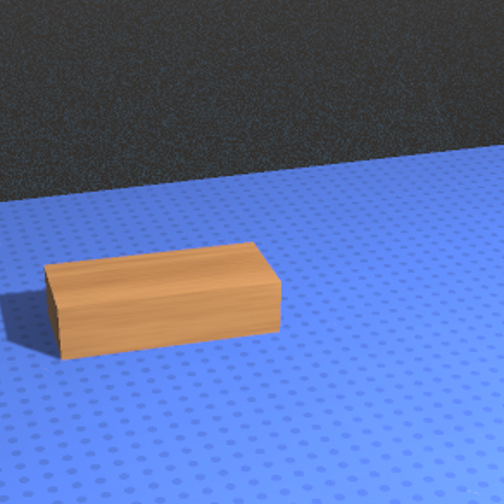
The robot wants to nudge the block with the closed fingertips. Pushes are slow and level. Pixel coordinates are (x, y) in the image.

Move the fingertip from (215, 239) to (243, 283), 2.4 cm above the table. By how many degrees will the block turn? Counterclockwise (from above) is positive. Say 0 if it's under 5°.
-31
